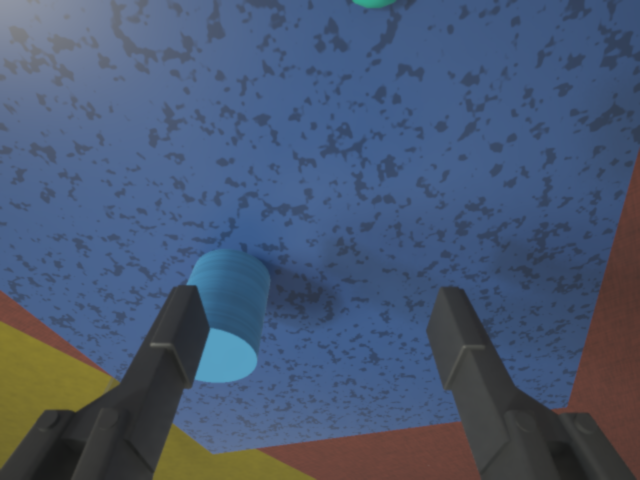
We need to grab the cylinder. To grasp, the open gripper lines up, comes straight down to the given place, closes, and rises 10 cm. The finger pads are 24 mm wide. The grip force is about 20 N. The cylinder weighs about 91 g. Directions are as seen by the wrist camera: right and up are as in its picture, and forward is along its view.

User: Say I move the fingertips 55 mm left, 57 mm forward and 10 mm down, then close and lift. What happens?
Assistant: It's held firmly, and lifts cleanly.

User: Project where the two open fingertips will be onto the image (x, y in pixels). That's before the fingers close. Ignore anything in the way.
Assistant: (141, 304) and (299, 305)

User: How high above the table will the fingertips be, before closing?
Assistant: 28 mm

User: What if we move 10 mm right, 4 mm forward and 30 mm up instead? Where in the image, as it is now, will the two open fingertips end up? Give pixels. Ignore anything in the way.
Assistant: (233, 231) and (453, 233)
